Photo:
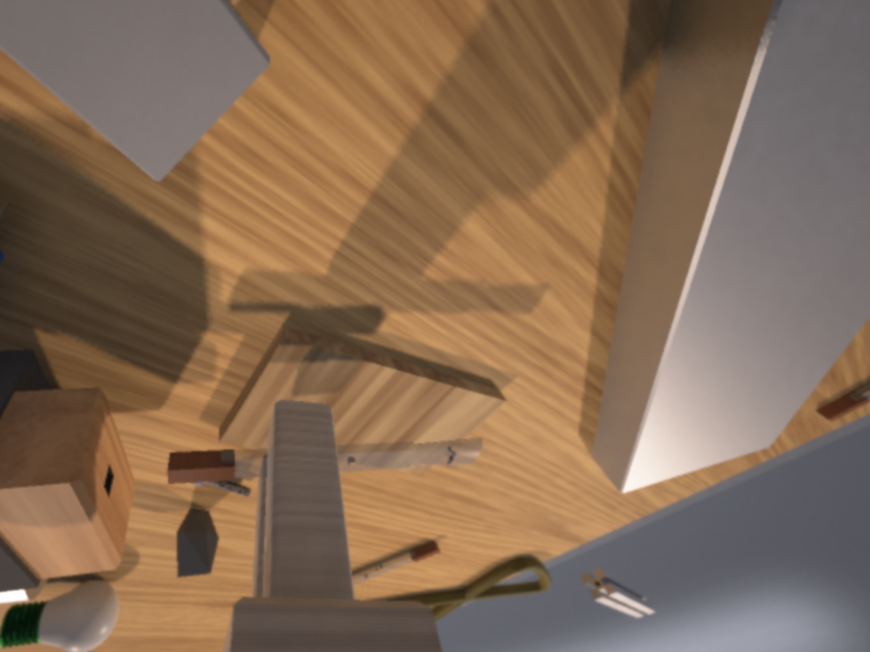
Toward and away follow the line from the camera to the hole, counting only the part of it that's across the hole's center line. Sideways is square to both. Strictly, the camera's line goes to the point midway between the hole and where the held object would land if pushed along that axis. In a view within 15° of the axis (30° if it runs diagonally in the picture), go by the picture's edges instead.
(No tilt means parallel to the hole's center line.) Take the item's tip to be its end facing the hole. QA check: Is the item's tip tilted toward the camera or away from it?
The tip is tilted 2.8° toward the camera.

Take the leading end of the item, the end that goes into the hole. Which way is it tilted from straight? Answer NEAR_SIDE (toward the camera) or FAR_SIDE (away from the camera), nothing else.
NEAR_SIDE

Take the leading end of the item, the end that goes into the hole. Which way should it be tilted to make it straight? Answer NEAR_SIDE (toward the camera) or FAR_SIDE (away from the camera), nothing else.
FAR_SIDE

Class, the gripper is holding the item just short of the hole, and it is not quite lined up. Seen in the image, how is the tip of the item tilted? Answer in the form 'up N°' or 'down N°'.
up 1.8°

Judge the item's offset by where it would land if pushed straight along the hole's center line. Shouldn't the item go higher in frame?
No

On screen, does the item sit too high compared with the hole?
Yes
